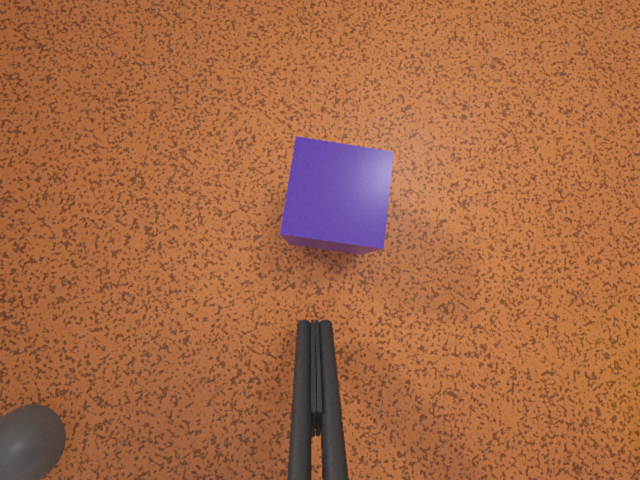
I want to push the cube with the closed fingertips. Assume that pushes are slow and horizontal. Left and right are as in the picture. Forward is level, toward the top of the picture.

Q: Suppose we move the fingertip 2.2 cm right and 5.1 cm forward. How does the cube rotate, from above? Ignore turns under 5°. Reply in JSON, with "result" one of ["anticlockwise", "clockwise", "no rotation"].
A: {"result": "anticlockwise"}
